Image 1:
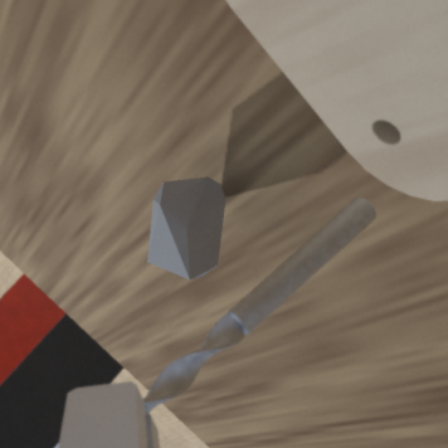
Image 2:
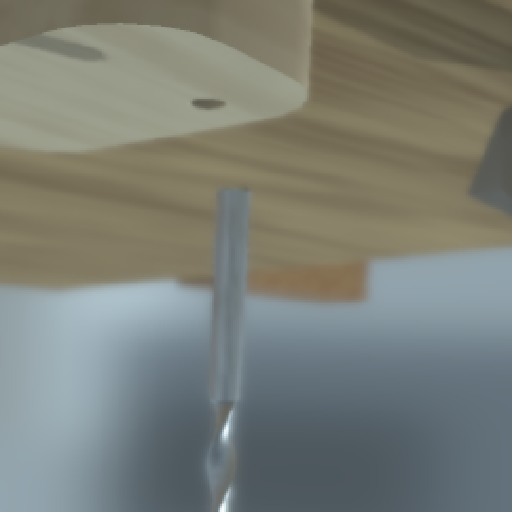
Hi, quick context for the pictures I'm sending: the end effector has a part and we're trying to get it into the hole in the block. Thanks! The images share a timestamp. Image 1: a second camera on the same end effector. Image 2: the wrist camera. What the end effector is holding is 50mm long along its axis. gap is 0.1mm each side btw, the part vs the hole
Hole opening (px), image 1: [386, 132]
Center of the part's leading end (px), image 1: [366, 207]
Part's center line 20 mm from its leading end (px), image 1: [250, 312]
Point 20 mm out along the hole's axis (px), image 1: [292, 243]
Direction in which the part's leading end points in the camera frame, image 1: [0.75, -0.63, 0.20]
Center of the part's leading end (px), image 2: [234, 187]
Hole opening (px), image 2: [206, 104]
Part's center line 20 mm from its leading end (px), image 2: [224, 379]
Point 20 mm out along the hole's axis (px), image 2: [199, 293]
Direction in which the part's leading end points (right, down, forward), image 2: [0.03, -0.98, -0.18]
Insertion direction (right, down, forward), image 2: [0.04, -1.00, -0.03]
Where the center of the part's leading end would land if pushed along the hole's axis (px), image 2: [237, 97]
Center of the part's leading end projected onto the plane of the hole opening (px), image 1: [407, 157]
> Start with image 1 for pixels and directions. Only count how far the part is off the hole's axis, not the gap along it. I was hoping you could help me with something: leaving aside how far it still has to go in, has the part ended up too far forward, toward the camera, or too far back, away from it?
back
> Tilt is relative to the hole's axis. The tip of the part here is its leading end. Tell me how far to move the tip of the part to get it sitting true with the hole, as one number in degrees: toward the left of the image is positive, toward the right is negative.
7.5°
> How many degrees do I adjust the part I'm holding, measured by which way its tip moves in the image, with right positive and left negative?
-7.5°
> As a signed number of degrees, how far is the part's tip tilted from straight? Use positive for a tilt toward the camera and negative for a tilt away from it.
+4.1°
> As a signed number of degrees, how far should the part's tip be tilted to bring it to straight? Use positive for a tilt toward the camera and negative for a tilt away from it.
-4.1°
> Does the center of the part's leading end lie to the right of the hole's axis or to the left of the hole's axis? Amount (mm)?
3.9 mm right
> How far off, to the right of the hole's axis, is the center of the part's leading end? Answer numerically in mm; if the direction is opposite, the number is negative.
+3.9
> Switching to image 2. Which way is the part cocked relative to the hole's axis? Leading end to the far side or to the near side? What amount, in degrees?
8.5 degrees to the near side
